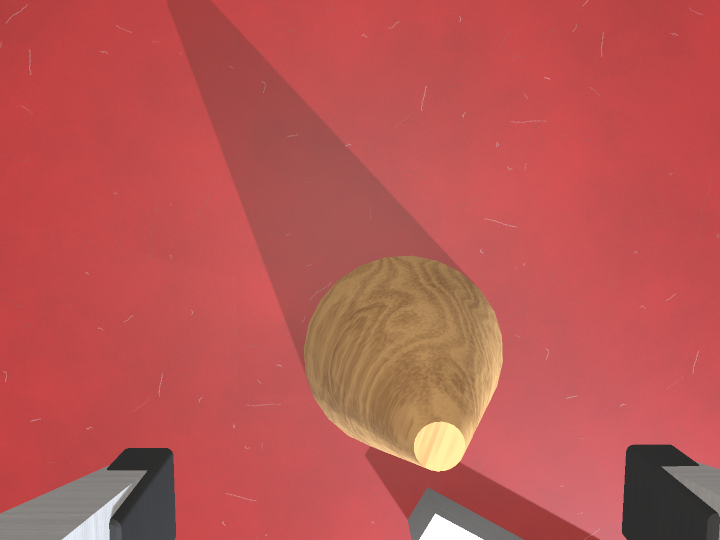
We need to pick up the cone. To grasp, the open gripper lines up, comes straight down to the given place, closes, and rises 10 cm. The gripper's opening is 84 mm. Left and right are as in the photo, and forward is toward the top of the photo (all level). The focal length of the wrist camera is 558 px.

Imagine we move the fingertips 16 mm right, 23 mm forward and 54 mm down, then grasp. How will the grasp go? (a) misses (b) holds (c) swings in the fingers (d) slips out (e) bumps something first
a

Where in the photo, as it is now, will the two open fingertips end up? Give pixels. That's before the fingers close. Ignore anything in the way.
(288, 316) and (587, 316)

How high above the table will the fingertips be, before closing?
64 mm
